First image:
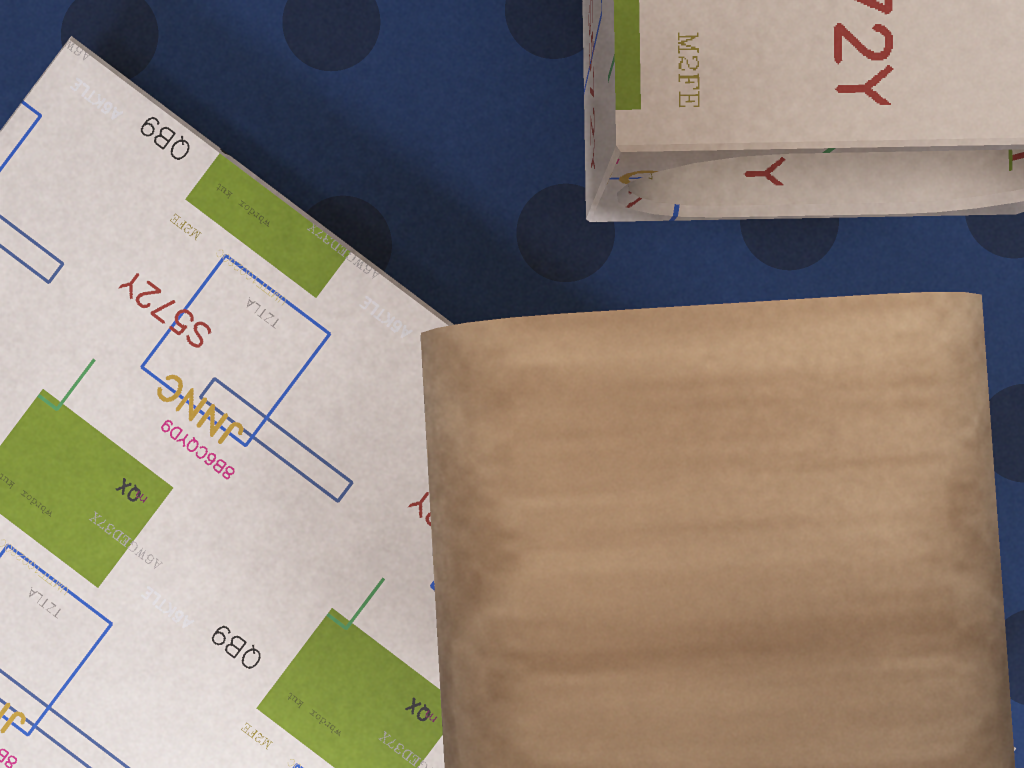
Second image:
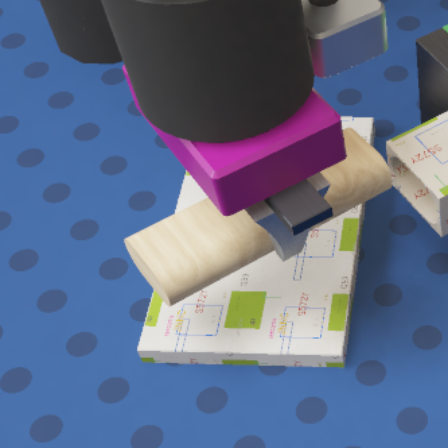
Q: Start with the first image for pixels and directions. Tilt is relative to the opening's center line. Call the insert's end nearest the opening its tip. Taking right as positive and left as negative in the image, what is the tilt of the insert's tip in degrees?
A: -3°
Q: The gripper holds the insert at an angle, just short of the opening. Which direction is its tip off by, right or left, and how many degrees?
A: Left, 3 degrees
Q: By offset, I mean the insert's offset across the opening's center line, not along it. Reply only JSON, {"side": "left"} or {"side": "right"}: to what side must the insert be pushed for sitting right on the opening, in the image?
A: {"side": "right"}
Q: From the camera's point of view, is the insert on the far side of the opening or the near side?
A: The near side
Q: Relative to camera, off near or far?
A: Near
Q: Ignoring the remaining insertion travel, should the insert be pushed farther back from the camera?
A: Yes.
